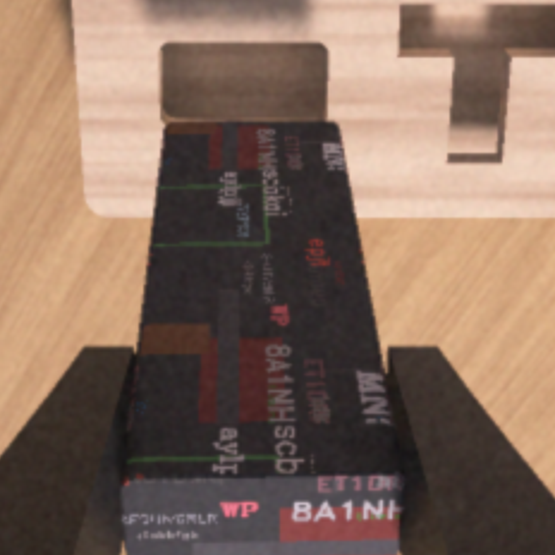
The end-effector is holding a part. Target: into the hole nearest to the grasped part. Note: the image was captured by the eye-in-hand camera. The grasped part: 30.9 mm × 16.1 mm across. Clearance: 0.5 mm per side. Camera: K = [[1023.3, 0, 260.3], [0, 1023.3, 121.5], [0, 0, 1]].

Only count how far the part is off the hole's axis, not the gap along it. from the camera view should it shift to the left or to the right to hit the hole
to the left
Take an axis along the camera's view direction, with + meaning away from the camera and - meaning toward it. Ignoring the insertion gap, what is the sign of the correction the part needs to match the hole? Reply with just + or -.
-
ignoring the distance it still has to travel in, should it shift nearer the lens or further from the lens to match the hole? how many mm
nearer the lens, 9 mm
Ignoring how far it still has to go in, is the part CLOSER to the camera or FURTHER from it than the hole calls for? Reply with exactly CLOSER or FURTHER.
FURTHER
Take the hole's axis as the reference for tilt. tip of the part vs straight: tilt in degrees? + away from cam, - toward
-8.8°
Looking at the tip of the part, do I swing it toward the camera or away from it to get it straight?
Away
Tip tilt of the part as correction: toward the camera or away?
As correction, the tip should be tilted 8.8° away from the camera.
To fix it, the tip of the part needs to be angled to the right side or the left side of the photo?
It needs to be angled to the right side.
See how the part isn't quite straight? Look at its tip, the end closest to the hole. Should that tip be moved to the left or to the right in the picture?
Right
